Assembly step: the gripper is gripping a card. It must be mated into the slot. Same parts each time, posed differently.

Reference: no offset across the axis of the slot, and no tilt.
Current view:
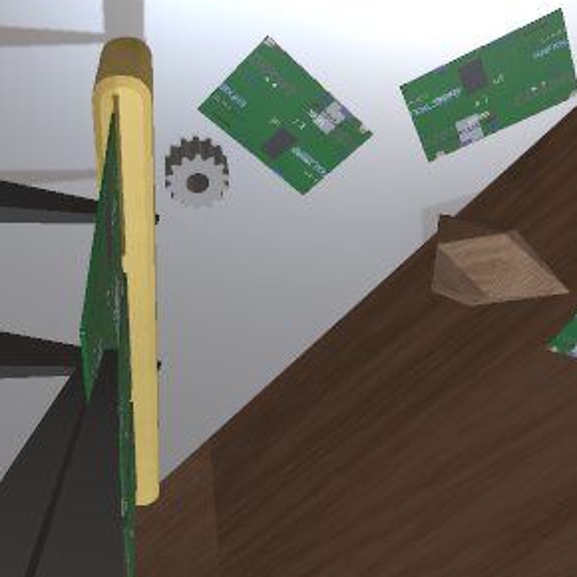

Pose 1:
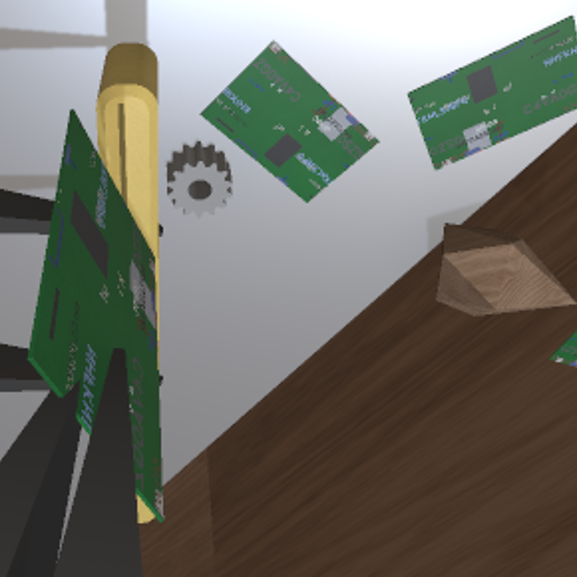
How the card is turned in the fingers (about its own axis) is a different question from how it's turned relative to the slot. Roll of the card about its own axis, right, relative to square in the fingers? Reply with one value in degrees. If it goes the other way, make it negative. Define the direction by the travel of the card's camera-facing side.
-22
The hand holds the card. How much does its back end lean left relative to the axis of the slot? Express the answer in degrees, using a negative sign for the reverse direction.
-2
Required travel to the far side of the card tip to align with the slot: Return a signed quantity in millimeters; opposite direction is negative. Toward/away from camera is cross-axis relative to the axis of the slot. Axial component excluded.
+3
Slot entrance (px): [123, 193]
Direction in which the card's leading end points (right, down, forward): [-0.06, -0.61, 0.79]

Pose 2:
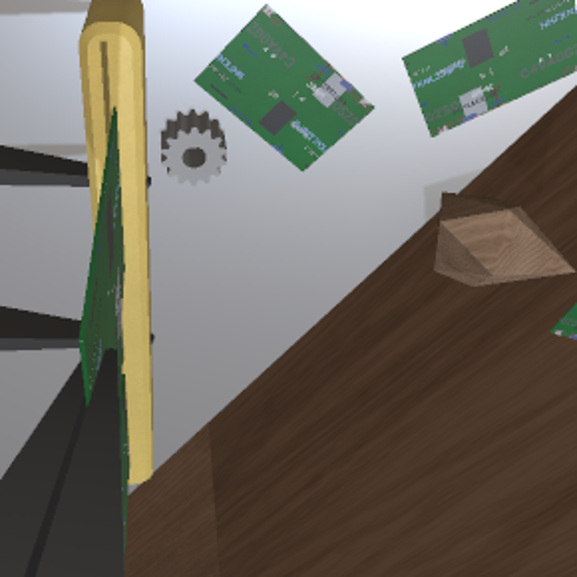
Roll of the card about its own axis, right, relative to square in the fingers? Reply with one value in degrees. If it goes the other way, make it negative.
0
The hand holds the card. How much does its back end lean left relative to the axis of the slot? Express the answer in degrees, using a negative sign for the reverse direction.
0
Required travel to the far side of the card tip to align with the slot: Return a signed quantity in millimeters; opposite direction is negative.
-13
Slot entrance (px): [108, 136]
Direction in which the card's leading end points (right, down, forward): [-0.03, -0.58, 0.81]

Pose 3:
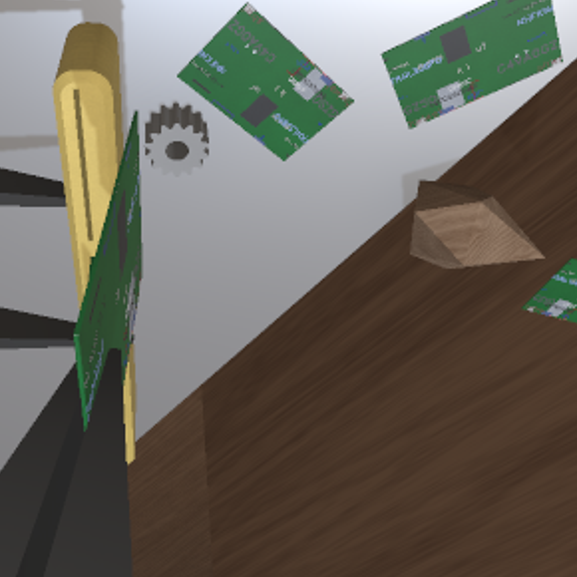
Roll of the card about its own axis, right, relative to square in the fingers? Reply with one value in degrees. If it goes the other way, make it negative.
0
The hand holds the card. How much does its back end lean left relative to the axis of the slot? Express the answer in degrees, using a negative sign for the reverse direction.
+5
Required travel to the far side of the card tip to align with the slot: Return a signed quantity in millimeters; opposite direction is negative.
+3
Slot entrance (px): [83, 171]
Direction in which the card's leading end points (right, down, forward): [0.04, -0.56, 0.82]

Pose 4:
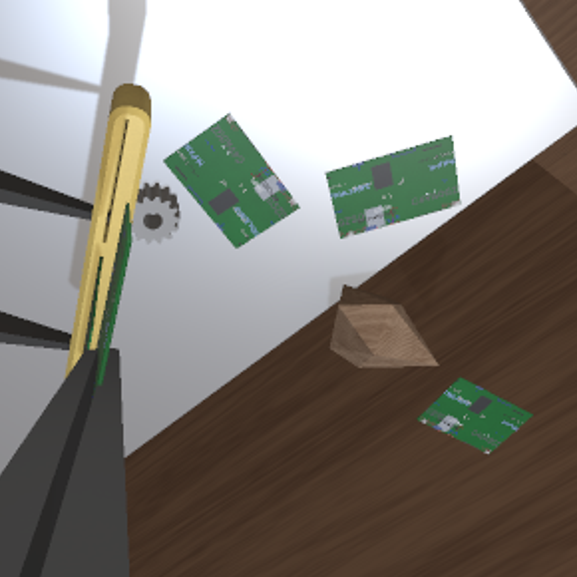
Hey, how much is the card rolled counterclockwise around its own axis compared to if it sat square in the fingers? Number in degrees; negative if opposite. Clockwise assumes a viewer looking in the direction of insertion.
-13
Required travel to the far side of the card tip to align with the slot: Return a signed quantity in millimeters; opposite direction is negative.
-2
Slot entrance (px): [114, 183]
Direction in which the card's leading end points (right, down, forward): [-0.10, -0.13, 0.99]

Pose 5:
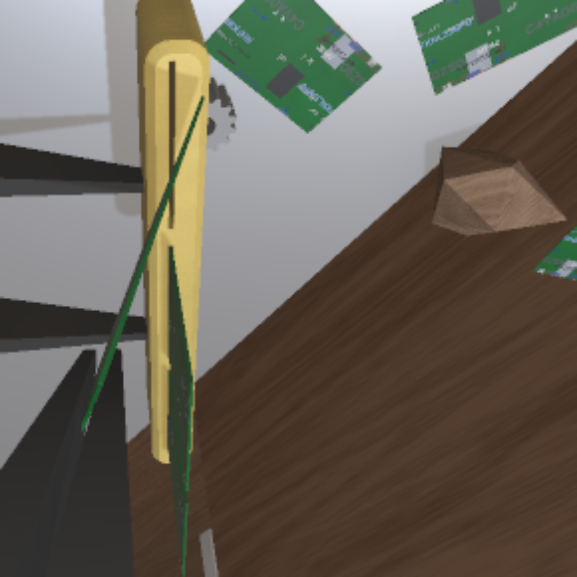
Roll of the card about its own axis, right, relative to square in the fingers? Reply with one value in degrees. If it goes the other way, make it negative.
+17
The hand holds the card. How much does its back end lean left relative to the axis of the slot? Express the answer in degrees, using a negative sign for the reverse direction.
+19
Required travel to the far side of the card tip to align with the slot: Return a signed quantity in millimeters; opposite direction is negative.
-4
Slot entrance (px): [171, 153]
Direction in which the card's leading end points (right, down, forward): [0.20, -0.67, 0.72]

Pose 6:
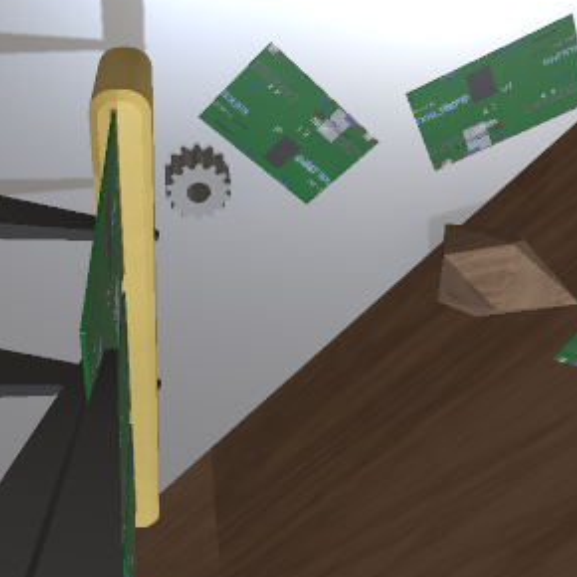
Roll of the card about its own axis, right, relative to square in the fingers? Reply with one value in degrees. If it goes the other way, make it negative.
0
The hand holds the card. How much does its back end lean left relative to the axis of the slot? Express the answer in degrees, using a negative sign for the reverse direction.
0
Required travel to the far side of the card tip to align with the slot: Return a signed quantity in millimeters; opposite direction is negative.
0
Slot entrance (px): [117, 198]
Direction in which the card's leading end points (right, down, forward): [-0.04, -0.56, 0.83]

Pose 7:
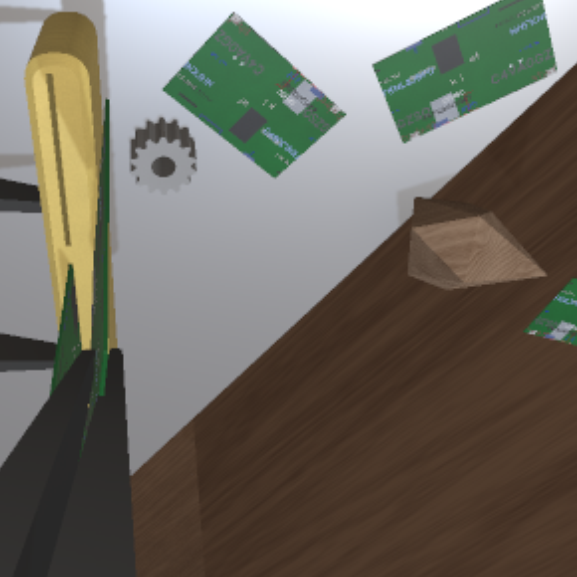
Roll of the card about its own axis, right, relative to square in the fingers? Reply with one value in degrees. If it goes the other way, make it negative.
+7
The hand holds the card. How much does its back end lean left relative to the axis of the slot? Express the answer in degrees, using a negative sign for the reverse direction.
-3
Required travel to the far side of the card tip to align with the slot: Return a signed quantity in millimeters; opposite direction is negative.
-2
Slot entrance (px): [59, 167]
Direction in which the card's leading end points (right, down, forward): [-0.10, -0.62, 0.78]
